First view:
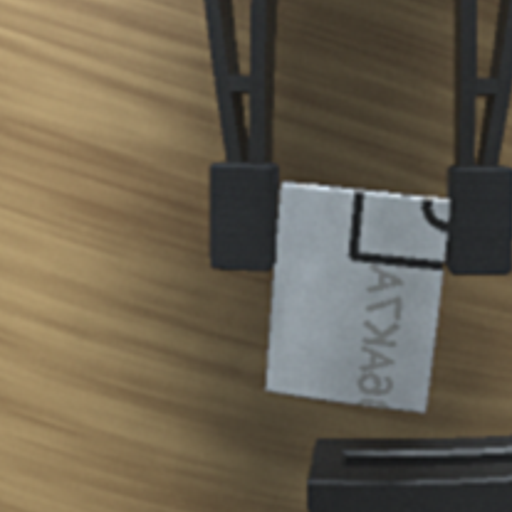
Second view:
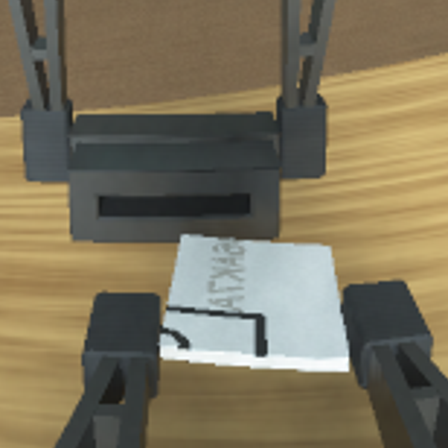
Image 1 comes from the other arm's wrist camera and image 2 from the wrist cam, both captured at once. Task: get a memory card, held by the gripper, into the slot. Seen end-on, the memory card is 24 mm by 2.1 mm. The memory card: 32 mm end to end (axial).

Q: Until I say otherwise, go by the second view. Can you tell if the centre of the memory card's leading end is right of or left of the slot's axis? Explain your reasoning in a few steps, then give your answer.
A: Leading end at (255, 246), slot at (174, 208)
Gap along the axis ≈ 8.2 mm
Pushed straight in, it lands at (250, 224)
Its miss has a component of 74.1 px right
Scale that way ≈ 5.9 px/mm
Offset = 74.1 / 5.9 = 12.6 mm
Answer: right

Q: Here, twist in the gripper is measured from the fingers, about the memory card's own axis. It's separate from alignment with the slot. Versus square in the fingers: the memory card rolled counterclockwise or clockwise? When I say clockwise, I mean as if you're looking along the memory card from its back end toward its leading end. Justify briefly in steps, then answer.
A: Across its leading end, its midline runs from (181, 239) to (329, 250)
Square in the fingers, that would run from (181, 245) to (329, 244)
So it's rolled about 6° clockwise
Answer: clockwise

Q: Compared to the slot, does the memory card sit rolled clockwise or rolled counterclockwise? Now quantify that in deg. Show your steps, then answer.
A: Across its leading end, its midline runs from (181, 239) to (329, 250)
Matched to the slot, that would run from (181, 245) to (329, 244)
So it's rolled about 6° clockwise
Answer: clockwise, 6 degrees

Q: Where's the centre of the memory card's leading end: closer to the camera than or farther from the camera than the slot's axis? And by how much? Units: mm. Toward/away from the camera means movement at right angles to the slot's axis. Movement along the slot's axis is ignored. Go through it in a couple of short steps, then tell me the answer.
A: The second view: leading end at (255, 246), slot at (174, 208)
The first view: leading end at (345, 400), slot at (432, 458)
Let g be the gap along the axis, d the offset away from the second view's camera, and s the offset to the right in the second view
s ≈ 12.6 mm
In the second view it looks 6.6 mm out along the axis: 0.42 g + 0.9 d - 0.1 s = 6.6
In the first view it looks 8.4 mm out along the axis: 0.87 g + 0.48 d - 0.09 s = 8.4
Solving: g = 8.3 mm, d = 4.9 mm
Answer: farther, 4.9 mm

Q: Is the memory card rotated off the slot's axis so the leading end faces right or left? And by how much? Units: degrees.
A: right, 6 degrees

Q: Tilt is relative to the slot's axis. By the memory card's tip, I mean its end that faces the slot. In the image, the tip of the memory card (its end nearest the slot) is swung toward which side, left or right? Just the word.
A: right

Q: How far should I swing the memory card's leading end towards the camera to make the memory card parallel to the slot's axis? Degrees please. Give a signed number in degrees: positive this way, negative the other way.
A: -1

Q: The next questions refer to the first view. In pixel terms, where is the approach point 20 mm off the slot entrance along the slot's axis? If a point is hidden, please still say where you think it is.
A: (435, 335)

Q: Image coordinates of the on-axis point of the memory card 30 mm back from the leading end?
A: (364, 205)

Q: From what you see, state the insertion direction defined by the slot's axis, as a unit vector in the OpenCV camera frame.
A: [0.00, 1.00, 0.02]

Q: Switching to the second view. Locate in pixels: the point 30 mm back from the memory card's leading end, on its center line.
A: (253, 352)

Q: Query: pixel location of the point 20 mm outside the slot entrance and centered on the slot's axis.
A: (174, 263)

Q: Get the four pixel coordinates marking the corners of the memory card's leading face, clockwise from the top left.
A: (181, 233), (329, 245), (328, 255), (180, 244)

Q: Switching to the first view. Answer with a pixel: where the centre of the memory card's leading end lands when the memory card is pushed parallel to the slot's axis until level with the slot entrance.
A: (346, 447)

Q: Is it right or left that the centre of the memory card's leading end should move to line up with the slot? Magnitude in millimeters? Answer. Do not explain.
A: right, 13.0 mm
